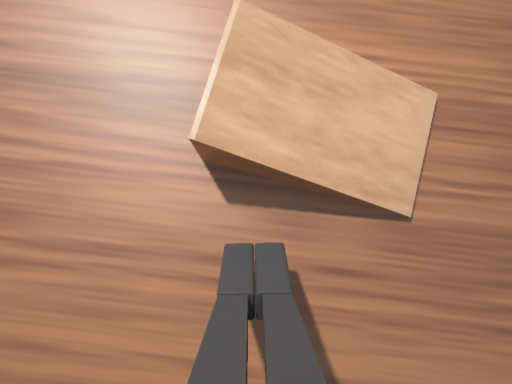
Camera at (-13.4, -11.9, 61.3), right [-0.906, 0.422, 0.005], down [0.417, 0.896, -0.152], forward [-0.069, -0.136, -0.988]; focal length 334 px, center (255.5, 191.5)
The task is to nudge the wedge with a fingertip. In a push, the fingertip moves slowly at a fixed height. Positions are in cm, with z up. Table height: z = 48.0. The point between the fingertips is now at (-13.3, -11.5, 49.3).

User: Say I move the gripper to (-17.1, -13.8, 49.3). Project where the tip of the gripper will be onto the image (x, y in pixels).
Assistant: (322, 153)

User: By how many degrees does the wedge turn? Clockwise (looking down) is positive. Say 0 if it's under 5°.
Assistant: -19
